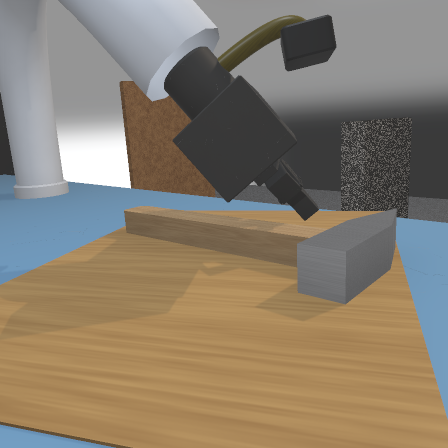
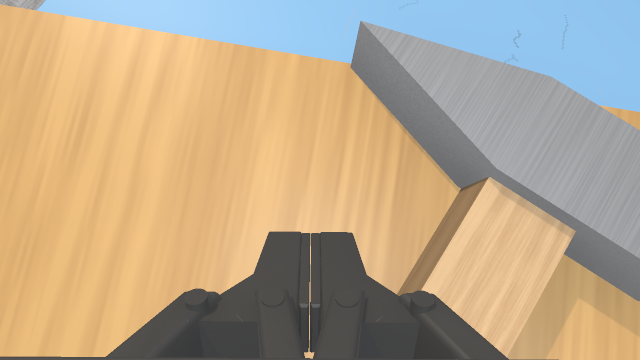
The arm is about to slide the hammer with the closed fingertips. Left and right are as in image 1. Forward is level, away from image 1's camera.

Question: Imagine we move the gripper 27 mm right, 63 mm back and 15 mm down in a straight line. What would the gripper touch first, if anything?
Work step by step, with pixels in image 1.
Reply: Path of the gripper's tip: [311, 212] to [368, 250]
Height above the table: 26 mm to 11 mm
After 24 mm, a finger hits the hammer at [314, 227].
Answer: The hammer
